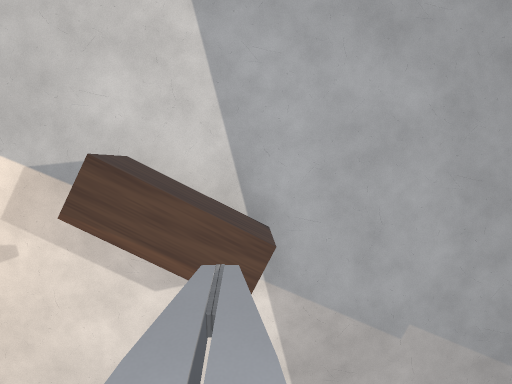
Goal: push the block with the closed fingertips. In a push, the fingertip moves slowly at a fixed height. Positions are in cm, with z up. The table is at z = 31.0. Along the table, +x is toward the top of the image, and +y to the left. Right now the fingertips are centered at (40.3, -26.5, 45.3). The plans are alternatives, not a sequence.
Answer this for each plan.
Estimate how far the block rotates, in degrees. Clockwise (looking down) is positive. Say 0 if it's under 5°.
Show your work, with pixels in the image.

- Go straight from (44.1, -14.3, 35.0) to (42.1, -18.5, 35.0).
Center of mass: (179, 223)
Path: (66, 174) to (125, 200)
Looking along the push, its line passes 0.1 cm left of the center of mass.
That leaves almost no lever to turn it.
Answer: 0

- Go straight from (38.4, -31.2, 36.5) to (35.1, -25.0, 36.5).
Center of mass: (179, 223)
Path: (296, 252) to (211, 298)
Looking along the push, its line passes 5.8 cm left of the center of mass.
Pushing on the left turns it clockwise.
Answer: 26

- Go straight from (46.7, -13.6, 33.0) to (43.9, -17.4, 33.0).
Center of mass: (179, 223)
Path: (71, 140) to (121, 176)
The line of the push goes through the center of mass.
That leaves almost no lever to turn it.
Answer: 0

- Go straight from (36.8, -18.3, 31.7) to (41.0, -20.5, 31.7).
Center of mass: (179, 223)
Path: (141, 256) to (165, 208)
Looking along the push, its line passes 2.0 cm left of the center of mass.
Pushing on the left turns it clockwise.
Answer: 13

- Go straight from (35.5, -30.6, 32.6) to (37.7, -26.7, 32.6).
Center of mass: (179, 223)
Path: (282, 272) to (236, 248)
The line of the push goes through the center of mass.
That leaves almost no lever to turn it.
Answer: 0
